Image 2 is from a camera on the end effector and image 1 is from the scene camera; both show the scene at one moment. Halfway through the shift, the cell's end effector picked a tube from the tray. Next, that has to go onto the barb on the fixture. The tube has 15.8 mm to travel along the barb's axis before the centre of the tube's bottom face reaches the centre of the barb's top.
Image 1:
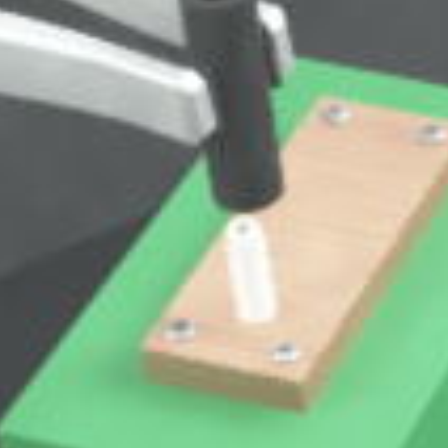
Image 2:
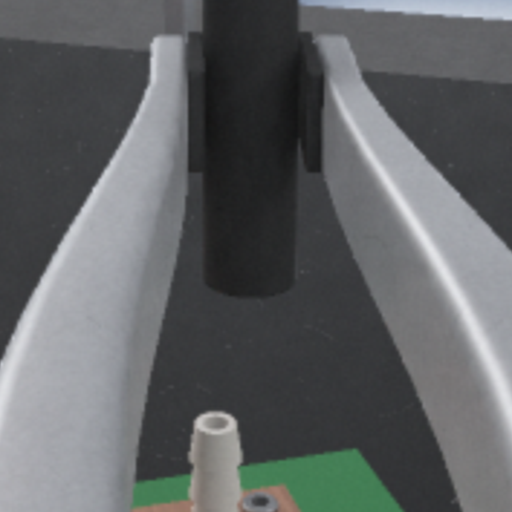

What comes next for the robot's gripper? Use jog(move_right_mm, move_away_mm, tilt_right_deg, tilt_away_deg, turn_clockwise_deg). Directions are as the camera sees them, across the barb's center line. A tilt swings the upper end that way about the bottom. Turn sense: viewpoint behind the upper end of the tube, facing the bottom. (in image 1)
jog(-2.0, 9.1, 0, 0, 0)
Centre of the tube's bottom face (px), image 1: (248, 191)
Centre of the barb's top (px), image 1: (242, 228)
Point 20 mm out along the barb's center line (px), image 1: (228, 143)
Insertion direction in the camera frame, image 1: [-0.02, 0.77, 0.64]
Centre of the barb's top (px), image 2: (215, 423)
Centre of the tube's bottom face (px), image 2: (249, 279)
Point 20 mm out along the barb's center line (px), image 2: (216, 274)
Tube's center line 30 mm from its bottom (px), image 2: (250, 59)
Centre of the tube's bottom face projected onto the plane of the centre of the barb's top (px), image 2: (249, 391)
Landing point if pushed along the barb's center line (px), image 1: (259, 259)
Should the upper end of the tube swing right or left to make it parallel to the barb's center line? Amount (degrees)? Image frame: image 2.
0°
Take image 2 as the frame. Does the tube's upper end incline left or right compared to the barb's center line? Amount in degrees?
0°
